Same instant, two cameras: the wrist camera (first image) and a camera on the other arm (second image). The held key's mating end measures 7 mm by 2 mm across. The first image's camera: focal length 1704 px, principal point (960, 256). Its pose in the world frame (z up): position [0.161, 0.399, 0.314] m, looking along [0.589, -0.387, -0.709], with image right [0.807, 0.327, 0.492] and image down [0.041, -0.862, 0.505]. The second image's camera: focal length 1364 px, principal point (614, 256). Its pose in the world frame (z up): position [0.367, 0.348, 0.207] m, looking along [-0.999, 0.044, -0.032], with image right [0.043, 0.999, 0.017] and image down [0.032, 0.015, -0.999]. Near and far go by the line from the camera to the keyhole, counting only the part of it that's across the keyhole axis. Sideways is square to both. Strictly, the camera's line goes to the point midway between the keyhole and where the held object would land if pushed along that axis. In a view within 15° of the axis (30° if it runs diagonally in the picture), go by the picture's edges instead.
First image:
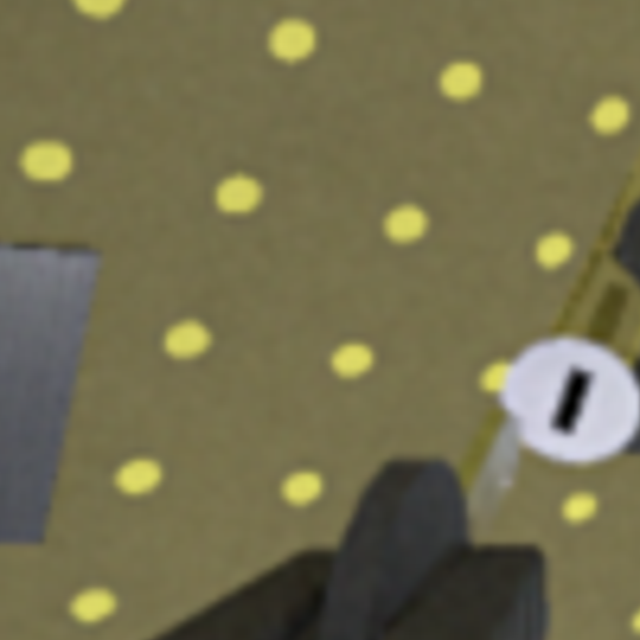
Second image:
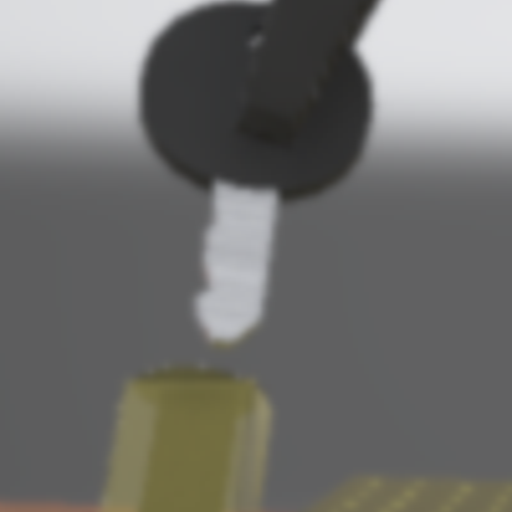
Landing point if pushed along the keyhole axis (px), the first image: (529, 386)
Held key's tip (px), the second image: (221, 343)
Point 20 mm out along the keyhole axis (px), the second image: (227, 224)
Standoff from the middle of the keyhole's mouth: 8 mm
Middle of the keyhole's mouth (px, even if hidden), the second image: (200, 393)
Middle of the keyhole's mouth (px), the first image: (571, 401)
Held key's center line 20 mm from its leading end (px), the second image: (245, 185)
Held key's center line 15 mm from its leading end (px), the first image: (465, 517)
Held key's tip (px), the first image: (510, 427)
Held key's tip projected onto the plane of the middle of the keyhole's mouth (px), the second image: (211, 409)
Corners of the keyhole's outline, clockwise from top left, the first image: (570, 364), (595, 373), (573, 436), (548, 428)
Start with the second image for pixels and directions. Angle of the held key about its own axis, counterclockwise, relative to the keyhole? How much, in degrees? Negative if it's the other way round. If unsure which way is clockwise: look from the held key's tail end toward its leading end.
+19
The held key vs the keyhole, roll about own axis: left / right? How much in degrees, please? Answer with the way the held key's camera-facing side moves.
Right, 19 degrees
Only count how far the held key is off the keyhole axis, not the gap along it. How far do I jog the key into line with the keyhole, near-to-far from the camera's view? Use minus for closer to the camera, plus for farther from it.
-4 mm
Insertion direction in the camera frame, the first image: [0.00, -0.41, 0.91]
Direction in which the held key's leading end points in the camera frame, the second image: [0.00, 0.87, -0.50]
